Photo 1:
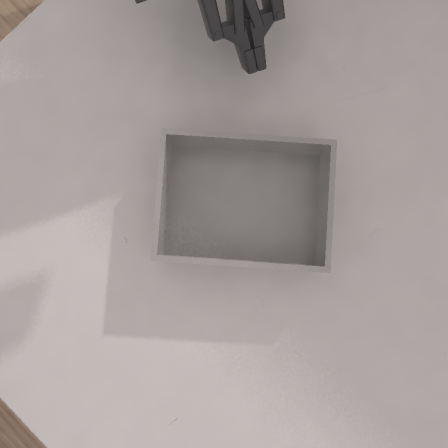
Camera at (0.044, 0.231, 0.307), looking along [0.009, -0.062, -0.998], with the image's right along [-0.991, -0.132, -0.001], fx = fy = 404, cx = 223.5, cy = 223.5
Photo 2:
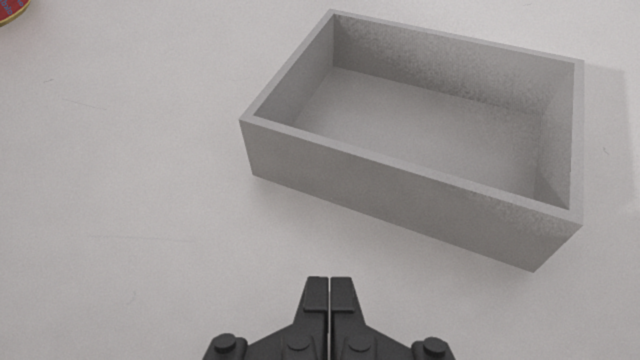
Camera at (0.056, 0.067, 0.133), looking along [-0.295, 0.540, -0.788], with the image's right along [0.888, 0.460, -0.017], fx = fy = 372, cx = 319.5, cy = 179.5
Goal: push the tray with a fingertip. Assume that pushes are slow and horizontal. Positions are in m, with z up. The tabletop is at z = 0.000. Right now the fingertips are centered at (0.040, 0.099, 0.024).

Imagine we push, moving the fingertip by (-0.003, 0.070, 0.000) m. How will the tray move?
It slides along with almost no turn.

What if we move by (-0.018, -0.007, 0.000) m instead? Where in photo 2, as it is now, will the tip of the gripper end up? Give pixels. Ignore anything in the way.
(264, 305)

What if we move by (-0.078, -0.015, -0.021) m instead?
(125, 271)

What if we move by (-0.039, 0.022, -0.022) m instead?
(265, 237)

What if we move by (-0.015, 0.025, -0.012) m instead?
(324, 243)

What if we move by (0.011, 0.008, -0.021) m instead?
(368, 326)
